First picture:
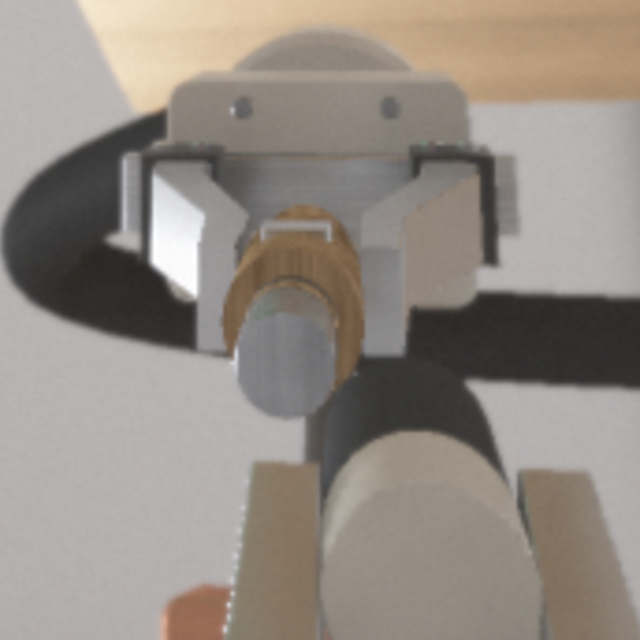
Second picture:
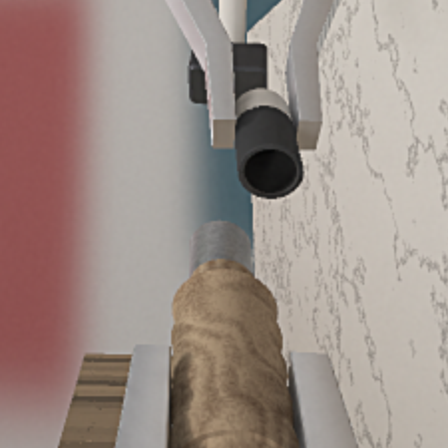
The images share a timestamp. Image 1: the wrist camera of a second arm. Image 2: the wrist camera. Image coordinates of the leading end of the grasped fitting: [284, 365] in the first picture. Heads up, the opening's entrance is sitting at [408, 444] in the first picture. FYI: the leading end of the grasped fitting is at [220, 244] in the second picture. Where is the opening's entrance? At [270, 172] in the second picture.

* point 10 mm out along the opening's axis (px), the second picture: [275, 198]
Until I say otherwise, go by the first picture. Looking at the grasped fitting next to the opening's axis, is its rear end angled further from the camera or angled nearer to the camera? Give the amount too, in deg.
1° further
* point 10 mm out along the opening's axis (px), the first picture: [403, 407]
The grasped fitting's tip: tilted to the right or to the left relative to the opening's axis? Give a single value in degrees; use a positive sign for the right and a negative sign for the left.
-1
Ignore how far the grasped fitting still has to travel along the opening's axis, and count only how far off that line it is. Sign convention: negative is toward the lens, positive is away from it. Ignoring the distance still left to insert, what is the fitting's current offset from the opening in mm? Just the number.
2
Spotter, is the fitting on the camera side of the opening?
No
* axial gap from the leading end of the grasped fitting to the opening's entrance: 28 mm
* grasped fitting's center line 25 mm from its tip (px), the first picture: [295, 310]
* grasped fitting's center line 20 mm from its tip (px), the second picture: [225, 319]
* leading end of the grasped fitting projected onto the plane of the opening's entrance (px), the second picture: [216, 165]
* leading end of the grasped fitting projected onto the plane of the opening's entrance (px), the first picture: [272, 460]
